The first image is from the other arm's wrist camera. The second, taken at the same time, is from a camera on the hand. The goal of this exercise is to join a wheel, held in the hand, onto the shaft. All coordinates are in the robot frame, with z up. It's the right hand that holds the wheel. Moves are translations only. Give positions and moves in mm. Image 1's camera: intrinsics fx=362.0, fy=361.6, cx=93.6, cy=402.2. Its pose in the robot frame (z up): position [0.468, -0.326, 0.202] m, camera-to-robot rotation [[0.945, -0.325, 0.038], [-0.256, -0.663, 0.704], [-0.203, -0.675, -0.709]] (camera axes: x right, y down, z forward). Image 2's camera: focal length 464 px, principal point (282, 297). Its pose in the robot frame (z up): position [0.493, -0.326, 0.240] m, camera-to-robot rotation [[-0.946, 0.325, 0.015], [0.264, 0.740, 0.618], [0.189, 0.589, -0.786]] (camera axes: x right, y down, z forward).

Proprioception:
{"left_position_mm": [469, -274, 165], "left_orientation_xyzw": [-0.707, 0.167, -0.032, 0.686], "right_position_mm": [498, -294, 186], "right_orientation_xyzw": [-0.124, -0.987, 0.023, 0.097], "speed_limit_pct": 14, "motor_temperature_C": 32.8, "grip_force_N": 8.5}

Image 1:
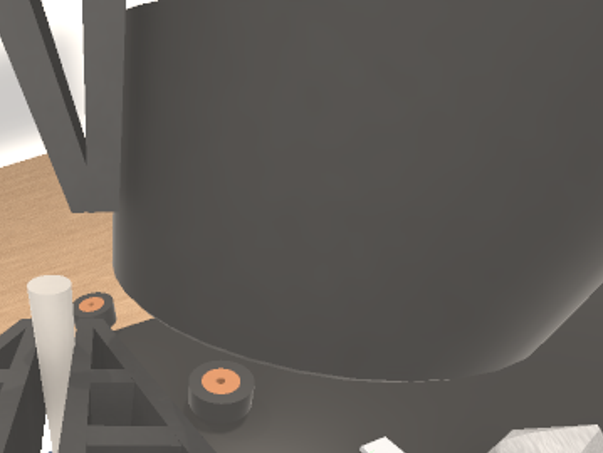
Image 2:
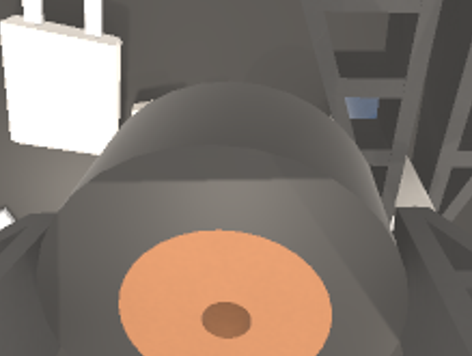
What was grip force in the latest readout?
8.5 N
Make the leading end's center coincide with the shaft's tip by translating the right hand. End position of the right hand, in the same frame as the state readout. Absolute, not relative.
[471, -285, 189]
